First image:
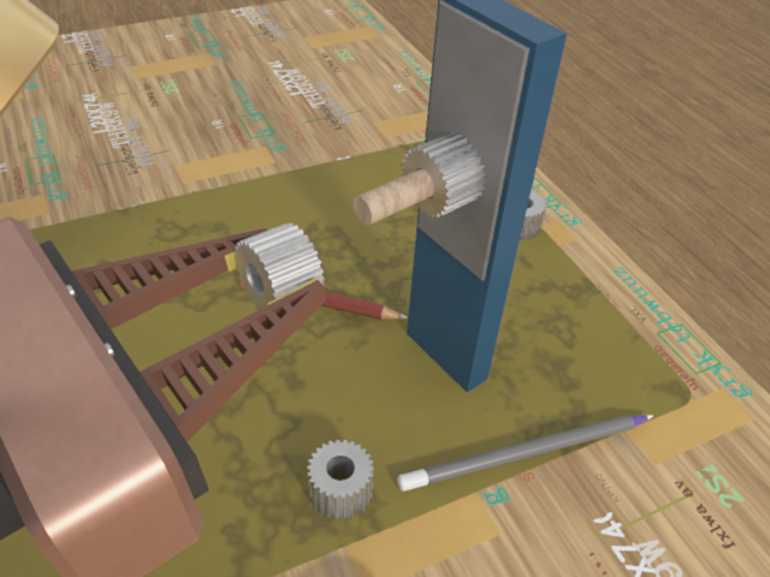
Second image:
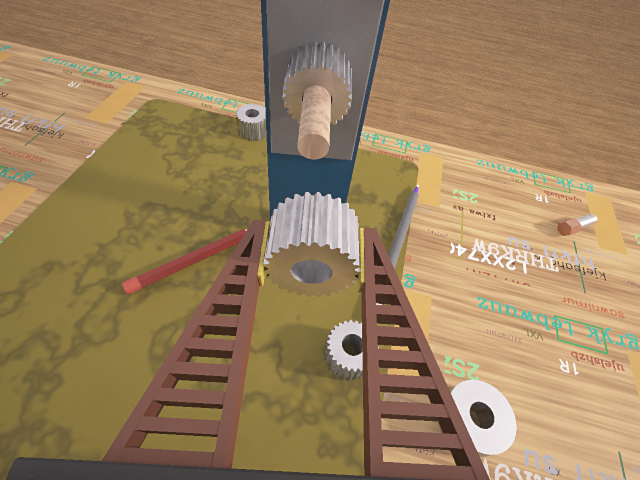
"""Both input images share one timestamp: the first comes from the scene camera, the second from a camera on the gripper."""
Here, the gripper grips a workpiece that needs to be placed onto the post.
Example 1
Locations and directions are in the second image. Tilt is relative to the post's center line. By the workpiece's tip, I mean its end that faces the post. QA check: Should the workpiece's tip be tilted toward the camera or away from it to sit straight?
The tip should be tilted 3° toward the camera.
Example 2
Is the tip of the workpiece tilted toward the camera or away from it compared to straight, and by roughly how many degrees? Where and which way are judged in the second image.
Away from the camera, 3°
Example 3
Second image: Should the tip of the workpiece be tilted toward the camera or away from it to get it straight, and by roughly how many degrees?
Toward the camera, 3°
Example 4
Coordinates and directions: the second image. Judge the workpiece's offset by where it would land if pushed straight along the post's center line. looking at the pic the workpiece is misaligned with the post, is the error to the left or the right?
to the right
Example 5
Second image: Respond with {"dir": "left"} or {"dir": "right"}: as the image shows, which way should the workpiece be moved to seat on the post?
{"dir": "left"}
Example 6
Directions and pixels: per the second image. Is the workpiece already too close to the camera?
No
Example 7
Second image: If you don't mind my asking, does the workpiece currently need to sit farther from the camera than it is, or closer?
closer
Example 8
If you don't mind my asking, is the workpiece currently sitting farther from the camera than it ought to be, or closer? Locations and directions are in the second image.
farther
